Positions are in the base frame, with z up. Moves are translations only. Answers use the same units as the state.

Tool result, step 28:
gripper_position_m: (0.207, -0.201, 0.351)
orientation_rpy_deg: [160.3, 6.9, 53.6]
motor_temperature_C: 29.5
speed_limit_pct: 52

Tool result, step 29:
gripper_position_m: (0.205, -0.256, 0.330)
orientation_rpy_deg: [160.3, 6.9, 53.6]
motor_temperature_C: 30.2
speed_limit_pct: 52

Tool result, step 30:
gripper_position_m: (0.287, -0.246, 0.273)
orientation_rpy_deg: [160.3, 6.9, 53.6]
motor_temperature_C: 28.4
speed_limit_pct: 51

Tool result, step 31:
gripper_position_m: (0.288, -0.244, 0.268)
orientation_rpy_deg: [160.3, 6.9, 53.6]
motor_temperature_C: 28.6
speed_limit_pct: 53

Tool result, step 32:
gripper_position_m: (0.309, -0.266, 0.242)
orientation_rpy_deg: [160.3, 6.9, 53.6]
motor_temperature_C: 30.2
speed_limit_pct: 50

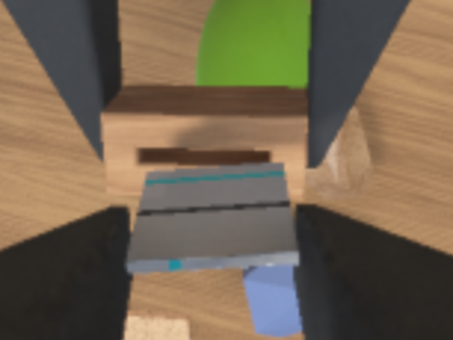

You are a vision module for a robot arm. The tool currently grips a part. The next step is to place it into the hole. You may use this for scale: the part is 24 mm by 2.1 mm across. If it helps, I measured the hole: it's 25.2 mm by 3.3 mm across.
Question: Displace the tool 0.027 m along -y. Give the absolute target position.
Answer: (0.309, -0.293, 0.242)
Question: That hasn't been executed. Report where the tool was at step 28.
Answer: (0.207, -0.201, 0.351)
